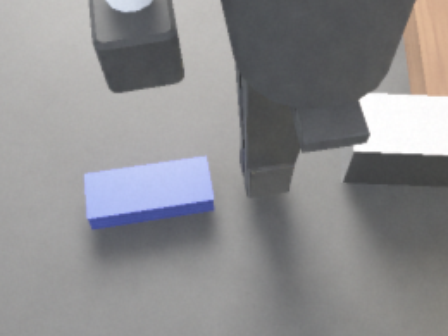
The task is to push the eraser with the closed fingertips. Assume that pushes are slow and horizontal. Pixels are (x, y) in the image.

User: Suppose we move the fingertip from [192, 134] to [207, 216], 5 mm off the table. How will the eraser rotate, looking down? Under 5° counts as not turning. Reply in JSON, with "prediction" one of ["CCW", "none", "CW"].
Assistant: {"prediction": "CW"}
